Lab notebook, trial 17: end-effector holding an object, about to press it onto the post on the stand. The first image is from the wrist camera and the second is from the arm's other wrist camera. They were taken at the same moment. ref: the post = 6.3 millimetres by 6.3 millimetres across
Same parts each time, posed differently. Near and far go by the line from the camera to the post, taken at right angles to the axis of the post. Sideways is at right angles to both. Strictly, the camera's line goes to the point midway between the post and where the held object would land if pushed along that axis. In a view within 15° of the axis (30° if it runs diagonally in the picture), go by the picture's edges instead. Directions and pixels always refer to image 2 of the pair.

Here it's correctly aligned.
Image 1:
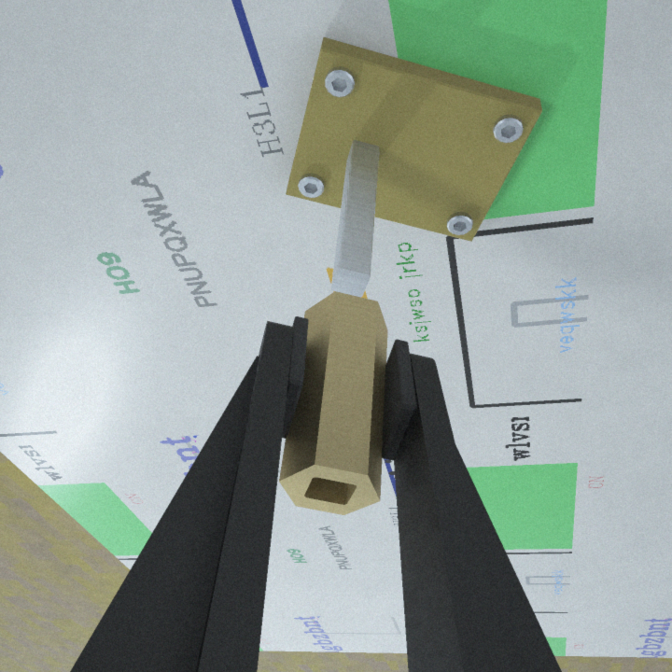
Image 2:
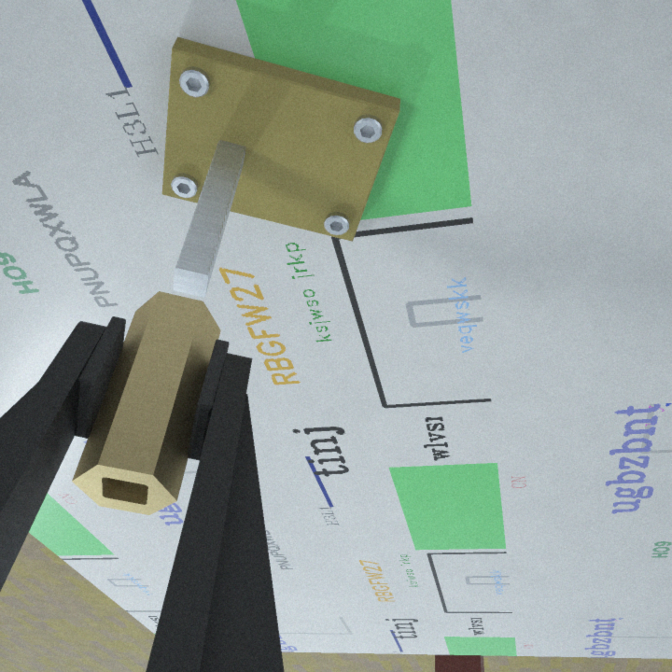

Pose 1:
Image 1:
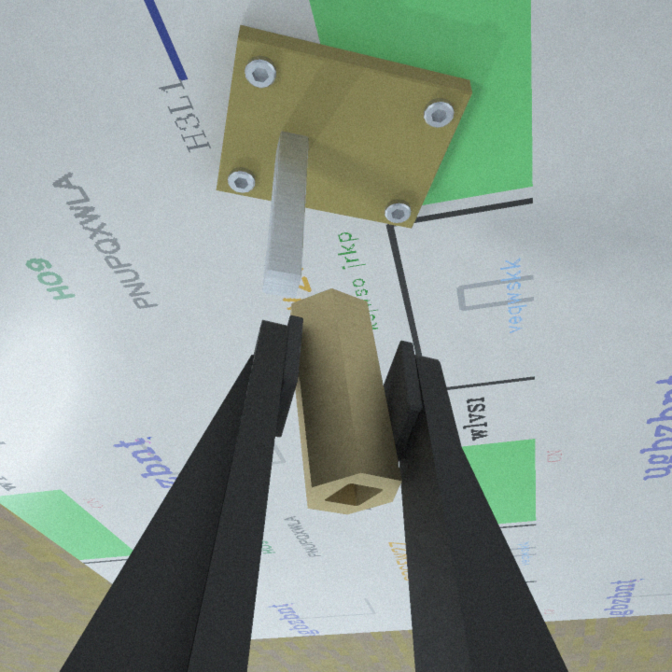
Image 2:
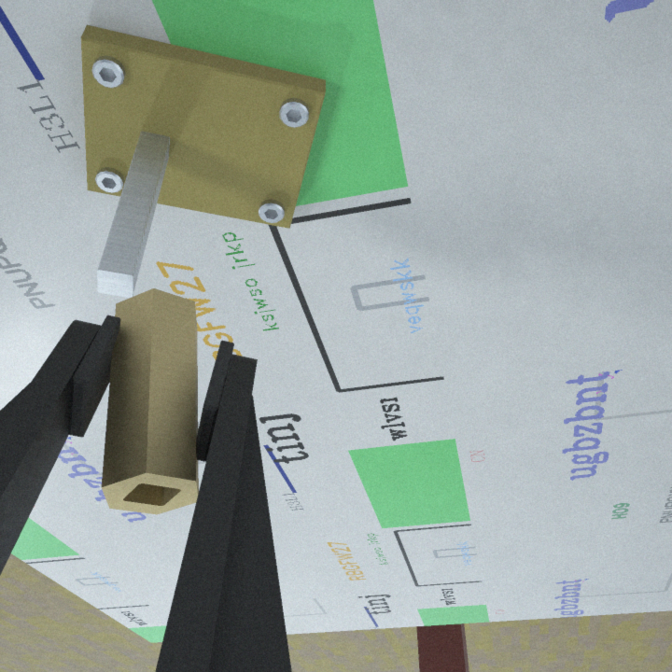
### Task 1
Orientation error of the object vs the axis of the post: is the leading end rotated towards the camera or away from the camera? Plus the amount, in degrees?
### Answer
0°

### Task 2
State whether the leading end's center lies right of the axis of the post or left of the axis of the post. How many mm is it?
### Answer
8.6 mm right

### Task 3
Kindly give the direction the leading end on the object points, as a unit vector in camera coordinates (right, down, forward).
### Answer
[-0.12, -0.81, 0.58]
